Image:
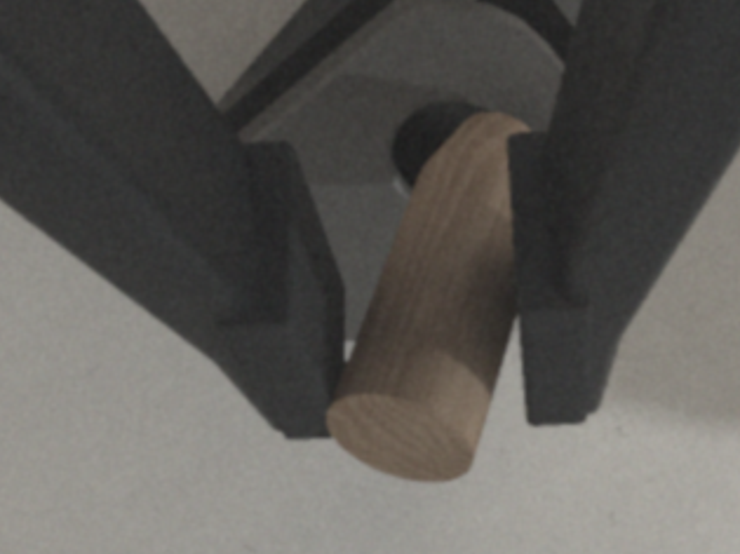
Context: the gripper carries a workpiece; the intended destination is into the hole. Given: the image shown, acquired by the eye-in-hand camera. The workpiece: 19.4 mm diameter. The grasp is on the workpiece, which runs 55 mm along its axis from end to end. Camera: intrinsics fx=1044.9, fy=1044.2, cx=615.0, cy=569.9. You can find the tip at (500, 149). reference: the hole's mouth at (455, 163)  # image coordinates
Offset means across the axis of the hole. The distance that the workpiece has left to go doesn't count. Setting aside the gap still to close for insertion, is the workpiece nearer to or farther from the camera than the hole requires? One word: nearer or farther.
nearer
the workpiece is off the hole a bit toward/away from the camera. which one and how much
toward, 4.0 mm
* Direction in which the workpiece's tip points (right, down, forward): [0.19, -0.87, 0.45]
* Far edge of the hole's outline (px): (457, 217)
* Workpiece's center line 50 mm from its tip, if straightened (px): (512, 380)
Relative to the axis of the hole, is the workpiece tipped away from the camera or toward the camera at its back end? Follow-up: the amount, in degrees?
Away, 9 degrees
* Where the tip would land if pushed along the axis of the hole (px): (499, 140)
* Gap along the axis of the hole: 2.2 mm
